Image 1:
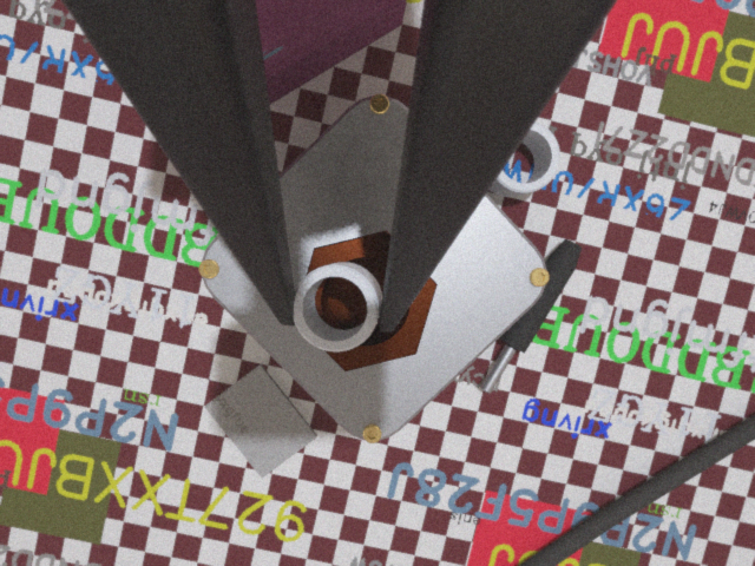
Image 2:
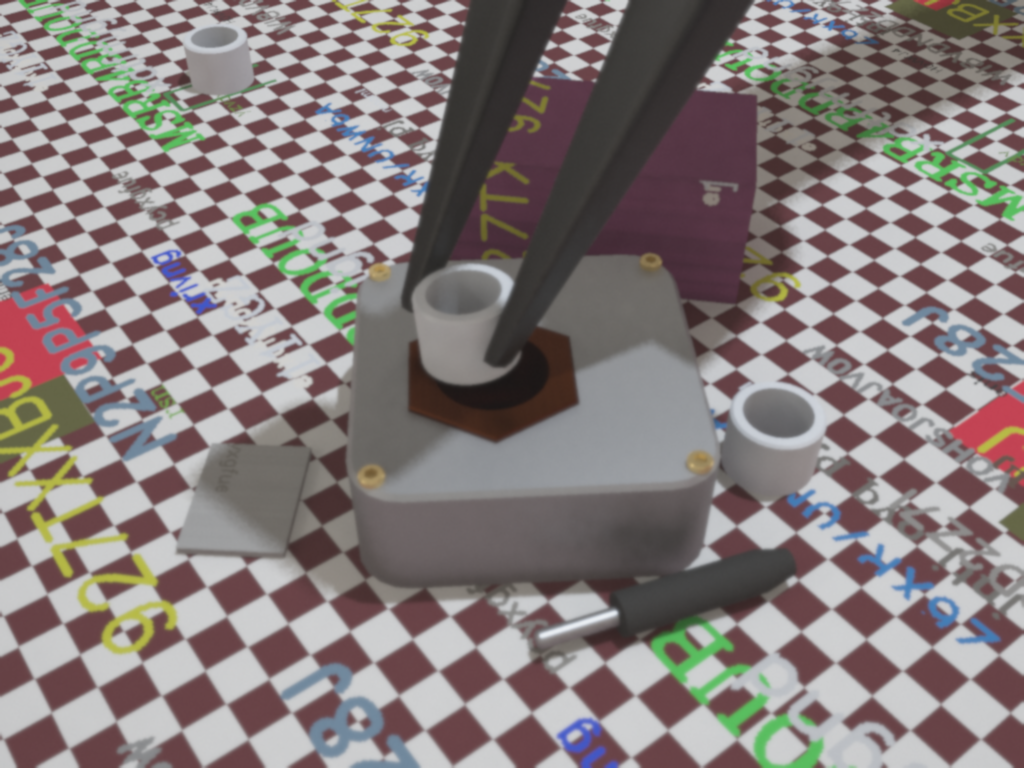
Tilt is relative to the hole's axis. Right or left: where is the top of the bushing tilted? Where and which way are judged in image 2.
left
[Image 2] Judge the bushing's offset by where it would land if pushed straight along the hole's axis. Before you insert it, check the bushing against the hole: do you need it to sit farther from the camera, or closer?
Closer
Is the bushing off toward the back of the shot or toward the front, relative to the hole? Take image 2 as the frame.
Toward the back
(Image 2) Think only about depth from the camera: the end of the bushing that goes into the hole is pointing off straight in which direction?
Toward the camera
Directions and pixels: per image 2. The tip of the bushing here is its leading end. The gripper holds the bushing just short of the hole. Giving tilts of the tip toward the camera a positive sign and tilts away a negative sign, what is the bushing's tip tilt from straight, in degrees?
+4°
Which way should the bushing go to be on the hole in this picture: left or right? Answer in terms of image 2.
right
